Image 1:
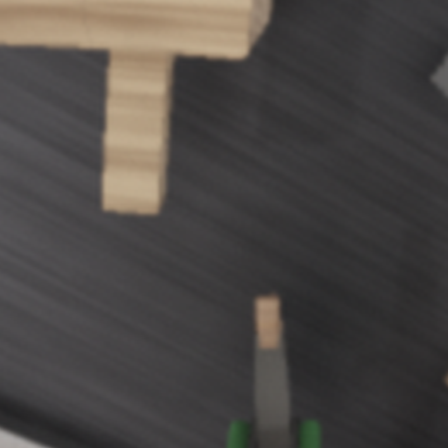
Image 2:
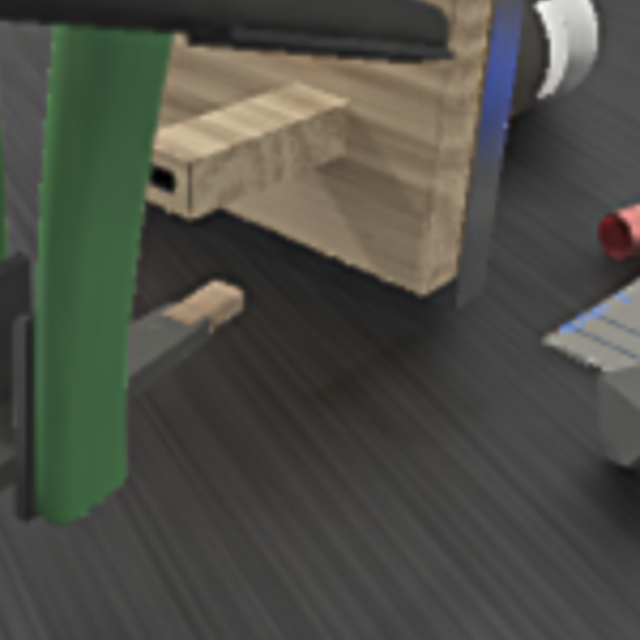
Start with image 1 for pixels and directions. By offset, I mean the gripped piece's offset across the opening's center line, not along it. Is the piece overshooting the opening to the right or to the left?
right
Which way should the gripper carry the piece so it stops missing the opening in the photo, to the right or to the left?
It should carry it to the left.
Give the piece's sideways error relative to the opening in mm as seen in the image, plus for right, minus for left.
+27.8 mm
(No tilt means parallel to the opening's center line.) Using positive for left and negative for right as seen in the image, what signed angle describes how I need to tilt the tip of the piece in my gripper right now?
-7°
